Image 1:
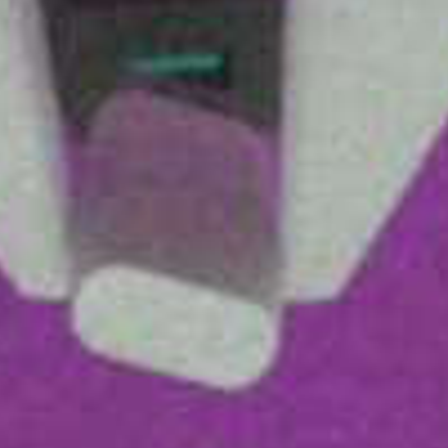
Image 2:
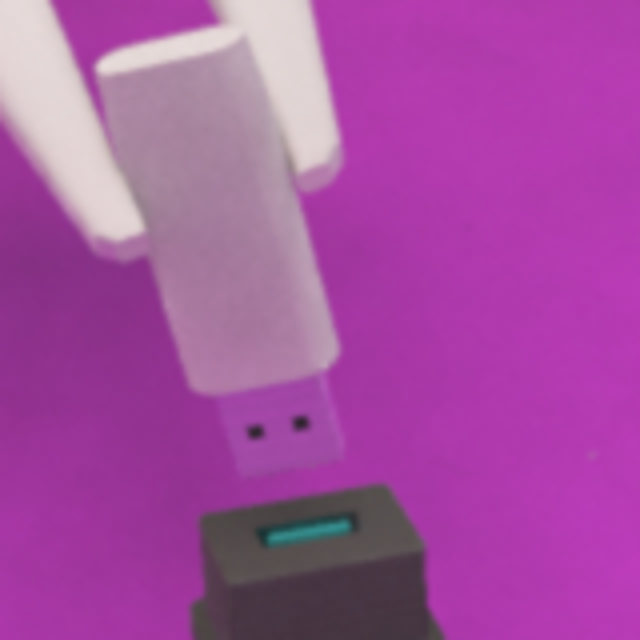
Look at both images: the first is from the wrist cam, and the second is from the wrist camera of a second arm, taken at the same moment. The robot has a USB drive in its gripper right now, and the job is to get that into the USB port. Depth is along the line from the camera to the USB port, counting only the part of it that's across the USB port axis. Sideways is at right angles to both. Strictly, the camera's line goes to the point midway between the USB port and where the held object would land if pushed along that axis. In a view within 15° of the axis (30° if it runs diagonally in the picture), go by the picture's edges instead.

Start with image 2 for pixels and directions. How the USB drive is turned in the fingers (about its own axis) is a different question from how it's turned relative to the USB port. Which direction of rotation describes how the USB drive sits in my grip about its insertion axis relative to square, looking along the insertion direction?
Clockwise
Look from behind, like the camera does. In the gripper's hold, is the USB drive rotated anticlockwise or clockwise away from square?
It's rotated clockwise by 19 degrees.
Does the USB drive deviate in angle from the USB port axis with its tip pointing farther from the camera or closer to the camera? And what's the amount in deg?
0°
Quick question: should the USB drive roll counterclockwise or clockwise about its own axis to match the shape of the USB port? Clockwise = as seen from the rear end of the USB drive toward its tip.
counterclockwise
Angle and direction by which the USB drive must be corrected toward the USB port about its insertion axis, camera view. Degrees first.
19° counterclockwise
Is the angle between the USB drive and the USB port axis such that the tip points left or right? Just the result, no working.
right
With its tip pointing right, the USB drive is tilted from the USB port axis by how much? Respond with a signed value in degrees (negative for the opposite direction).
12
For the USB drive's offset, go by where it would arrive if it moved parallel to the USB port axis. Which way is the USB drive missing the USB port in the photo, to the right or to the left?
It's missing it to the left.
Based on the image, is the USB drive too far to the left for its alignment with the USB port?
Yes
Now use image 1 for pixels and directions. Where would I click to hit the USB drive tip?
(180, 100)
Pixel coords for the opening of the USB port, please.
(178, 73)
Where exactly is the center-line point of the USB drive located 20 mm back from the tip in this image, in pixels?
(178, 174)
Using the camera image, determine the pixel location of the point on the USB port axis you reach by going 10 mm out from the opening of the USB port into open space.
(196, 109)
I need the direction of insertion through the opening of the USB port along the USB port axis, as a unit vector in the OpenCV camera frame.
[-0.22, -0.46, 0.86]
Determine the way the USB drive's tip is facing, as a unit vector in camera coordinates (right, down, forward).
[-0.02, -0.42, 0.91]
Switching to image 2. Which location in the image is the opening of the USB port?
(310, 529)
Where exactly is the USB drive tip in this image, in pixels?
(292, 460)
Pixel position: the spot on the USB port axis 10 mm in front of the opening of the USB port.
(306, 454)
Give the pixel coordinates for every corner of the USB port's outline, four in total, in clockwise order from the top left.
(253, 528), (355, 510), (367, 530), (263, 549)
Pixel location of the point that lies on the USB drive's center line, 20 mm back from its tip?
(246, 306)
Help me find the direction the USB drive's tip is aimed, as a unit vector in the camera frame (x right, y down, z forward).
[0.25, 0.83, 0.50]
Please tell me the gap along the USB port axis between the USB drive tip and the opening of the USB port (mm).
9
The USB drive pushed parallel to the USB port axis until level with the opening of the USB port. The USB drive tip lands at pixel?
(296, 528)
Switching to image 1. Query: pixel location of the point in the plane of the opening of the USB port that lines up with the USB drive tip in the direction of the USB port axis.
(164, 68)
